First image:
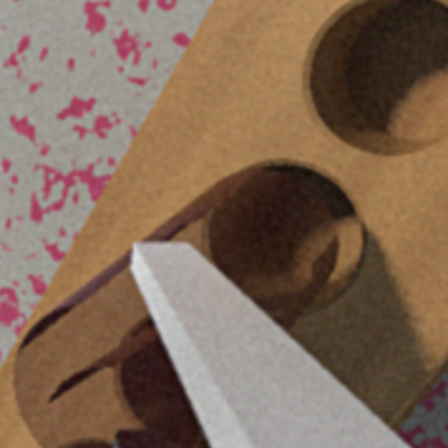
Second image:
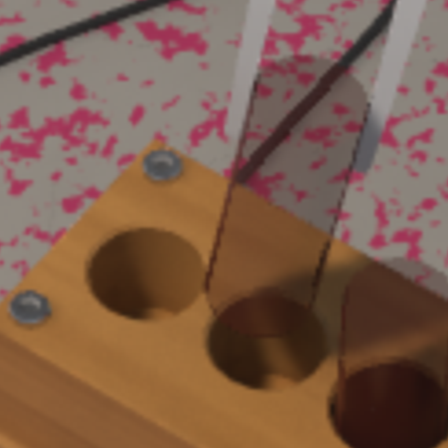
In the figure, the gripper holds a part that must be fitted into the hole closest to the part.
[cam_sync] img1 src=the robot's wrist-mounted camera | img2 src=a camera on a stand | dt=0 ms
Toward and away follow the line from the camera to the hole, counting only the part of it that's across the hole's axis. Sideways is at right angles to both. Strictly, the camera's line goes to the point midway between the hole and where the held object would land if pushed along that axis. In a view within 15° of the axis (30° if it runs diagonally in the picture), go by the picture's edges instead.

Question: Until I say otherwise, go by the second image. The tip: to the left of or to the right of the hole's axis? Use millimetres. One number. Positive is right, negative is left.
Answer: -1.8
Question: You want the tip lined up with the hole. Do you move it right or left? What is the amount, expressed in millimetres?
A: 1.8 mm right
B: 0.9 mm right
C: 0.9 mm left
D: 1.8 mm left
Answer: A
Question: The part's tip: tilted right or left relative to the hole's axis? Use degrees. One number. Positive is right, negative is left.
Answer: -8
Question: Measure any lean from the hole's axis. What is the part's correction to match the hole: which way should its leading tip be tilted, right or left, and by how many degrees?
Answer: Right, 8 degrees
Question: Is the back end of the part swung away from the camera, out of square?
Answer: No
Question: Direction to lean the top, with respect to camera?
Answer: Away from the camera.
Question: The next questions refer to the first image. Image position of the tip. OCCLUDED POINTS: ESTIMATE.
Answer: [263, 238]
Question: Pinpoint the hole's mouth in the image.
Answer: [281, 239]
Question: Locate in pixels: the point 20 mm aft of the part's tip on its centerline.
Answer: [210, 291]
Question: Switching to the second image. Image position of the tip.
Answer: [258, 295]
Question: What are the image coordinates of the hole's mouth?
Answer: [267, 339]
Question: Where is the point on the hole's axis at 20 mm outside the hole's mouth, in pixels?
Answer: [270, 261]
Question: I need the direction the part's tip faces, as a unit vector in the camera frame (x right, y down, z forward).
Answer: [-0.14, 0.66, 0.74]
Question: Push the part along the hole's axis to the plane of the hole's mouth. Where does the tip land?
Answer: [256, 335]
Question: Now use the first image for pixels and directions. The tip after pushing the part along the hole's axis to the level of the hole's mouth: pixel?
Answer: [285, 225]
